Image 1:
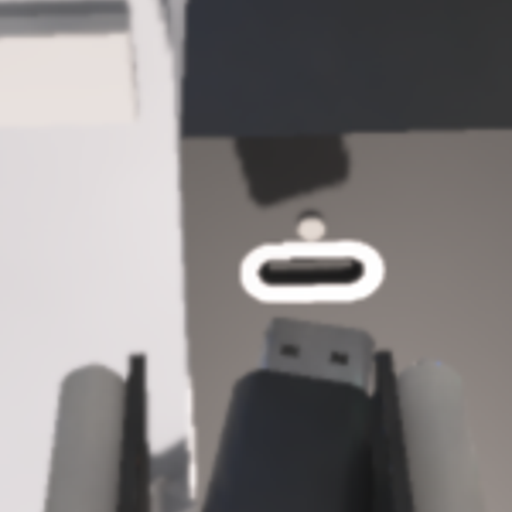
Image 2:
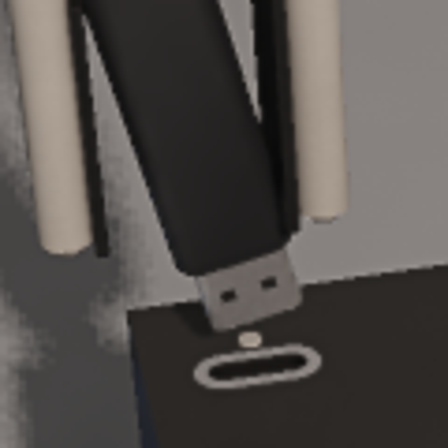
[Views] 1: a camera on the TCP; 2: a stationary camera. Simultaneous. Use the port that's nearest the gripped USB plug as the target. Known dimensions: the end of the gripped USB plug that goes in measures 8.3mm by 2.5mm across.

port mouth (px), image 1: (311, 271)
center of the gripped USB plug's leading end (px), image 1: (320, 334)
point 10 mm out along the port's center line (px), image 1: (320, 372)
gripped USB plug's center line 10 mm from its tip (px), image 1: (300, 444)
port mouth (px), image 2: (257, 367)
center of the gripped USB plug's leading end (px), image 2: (257, 313)
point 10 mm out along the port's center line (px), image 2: (249, 269)
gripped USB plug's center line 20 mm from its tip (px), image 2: (190, 119)
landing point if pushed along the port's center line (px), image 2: (262, 370)
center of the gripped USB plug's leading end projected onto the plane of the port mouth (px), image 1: (315, 277)
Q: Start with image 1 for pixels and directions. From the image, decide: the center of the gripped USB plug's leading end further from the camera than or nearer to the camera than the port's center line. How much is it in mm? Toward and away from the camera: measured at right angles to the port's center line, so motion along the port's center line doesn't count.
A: 0.6 mm further
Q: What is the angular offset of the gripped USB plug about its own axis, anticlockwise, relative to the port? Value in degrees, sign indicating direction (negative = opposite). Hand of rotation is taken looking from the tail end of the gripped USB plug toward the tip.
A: -1
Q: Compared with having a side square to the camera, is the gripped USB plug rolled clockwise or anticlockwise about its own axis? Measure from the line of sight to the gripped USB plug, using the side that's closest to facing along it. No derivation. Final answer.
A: anticlockwise
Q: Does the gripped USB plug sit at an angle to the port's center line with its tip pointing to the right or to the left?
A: right
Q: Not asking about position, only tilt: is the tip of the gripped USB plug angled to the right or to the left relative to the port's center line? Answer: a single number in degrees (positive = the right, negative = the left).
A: 12
